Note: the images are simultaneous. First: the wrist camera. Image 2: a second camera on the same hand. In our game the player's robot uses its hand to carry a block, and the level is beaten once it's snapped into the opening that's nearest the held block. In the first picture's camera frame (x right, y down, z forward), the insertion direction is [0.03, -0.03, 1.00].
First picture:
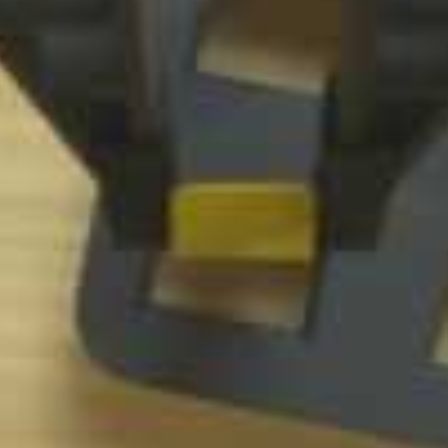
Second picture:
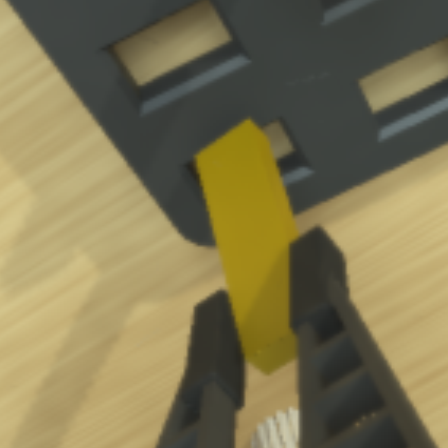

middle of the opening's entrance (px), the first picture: (235, 269)
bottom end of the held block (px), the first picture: (249, 208)
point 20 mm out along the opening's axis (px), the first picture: (233, 276)
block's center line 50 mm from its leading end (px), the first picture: (244, 221)
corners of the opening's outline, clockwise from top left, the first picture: (167, 200), (324, 234), (302, 337), (145, 304)
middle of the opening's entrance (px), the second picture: (246, 169)
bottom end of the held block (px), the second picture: (231, 146)
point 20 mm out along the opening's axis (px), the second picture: (264, 230)
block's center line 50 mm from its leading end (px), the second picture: (280, 319)
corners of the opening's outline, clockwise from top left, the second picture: (185, 169), (278, 124), (305, 170), (215, 213)
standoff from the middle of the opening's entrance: 1.4 mm
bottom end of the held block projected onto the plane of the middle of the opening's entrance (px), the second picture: (230, 142)
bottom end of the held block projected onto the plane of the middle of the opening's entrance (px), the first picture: (249, 208)

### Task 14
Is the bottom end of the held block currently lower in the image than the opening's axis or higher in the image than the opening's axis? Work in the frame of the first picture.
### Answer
higher

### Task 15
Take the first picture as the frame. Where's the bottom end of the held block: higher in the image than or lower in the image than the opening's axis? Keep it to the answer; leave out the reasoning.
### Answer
higher

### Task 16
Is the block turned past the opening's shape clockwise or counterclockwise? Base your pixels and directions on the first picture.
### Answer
counterclockwise
